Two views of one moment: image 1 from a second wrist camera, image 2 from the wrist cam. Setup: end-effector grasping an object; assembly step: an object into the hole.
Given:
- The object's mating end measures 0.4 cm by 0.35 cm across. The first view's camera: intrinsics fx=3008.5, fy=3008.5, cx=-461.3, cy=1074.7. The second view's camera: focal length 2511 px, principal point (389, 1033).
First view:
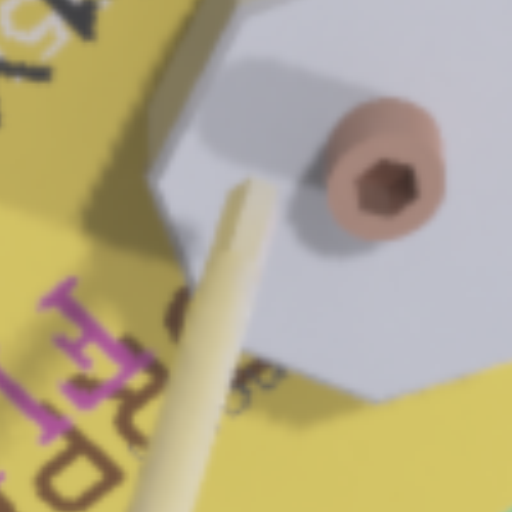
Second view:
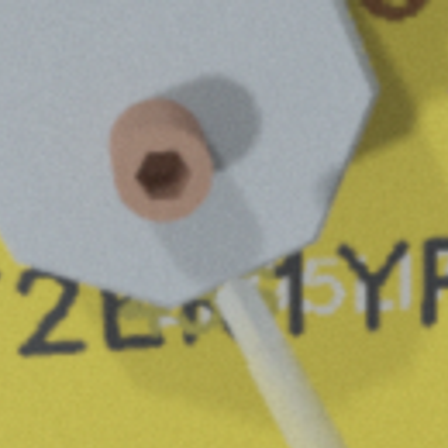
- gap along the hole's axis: 6 mm
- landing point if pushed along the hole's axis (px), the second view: (228, 263)
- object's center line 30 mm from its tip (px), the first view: (178, 446)
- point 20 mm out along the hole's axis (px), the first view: (399, 329)
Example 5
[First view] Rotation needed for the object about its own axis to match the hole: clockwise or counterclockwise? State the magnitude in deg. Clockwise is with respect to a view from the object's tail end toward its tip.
counterclockwise, 6°
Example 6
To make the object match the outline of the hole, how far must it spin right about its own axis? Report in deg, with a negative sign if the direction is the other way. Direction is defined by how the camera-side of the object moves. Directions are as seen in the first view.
-6
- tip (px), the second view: (236, 296)
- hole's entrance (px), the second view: (163, 175)
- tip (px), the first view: (255, 199)
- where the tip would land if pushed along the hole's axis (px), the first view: (254, 159)
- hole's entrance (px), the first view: (386, 188)
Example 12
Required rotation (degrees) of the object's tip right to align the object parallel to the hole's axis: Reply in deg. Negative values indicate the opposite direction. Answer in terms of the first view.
-10
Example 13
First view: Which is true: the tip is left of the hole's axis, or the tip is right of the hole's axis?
left
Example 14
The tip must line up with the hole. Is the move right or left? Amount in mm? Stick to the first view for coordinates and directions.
right, 9 mm
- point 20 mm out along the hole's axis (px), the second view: (187, 286)
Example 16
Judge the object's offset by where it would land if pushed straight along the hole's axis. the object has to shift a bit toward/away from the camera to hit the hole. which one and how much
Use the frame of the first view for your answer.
away, 4 mm
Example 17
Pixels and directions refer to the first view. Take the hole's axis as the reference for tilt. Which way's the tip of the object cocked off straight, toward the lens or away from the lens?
Toward
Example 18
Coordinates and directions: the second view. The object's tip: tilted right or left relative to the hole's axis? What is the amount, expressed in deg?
left, 9°
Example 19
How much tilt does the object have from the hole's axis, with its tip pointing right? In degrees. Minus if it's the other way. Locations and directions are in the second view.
-9
